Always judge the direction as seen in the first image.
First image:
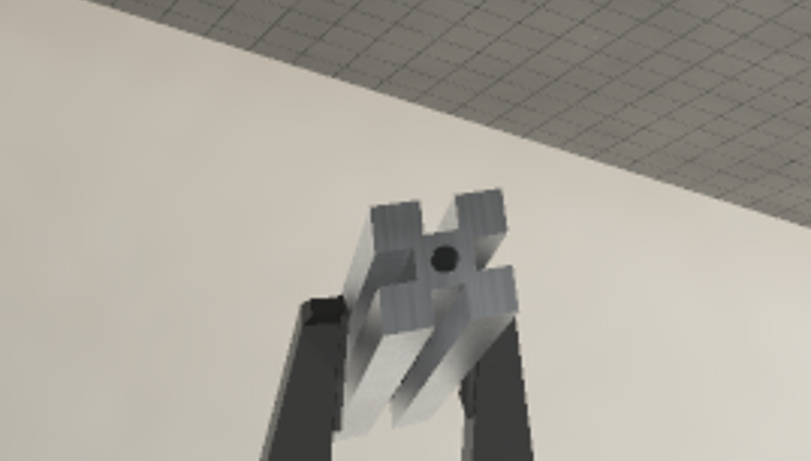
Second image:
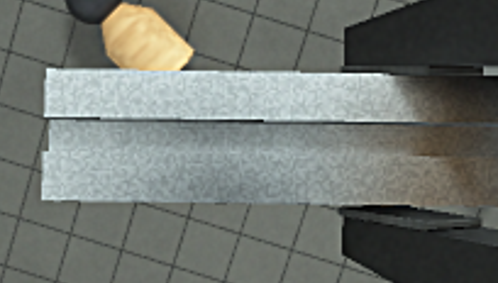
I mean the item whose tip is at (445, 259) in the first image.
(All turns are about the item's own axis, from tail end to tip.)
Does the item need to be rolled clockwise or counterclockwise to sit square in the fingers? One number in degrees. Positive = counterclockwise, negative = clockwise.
-7
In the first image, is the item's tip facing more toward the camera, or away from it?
Toward
